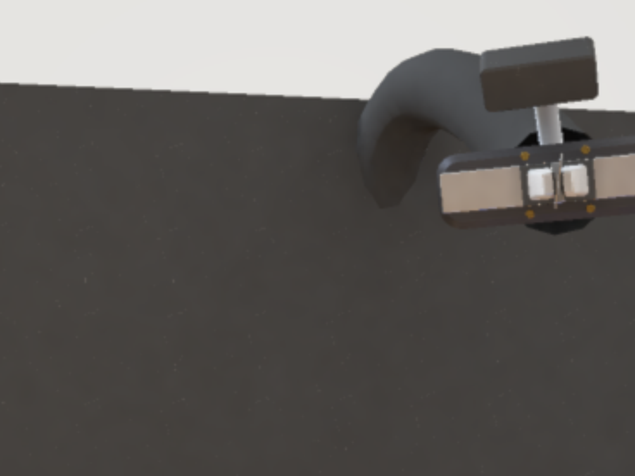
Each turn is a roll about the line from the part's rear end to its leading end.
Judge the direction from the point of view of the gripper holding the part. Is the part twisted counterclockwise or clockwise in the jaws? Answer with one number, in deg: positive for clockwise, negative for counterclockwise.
-12

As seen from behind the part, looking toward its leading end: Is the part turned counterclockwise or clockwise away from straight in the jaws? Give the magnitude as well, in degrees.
Counterclockwise, 12°

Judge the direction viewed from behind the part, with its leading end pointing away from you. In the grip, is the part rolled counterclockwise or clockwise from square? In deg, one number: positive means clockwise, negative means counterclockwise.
-12

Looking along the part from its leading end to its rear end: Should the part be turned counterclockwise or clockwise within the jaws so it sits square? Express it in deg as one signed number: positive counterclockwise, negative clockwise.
+12
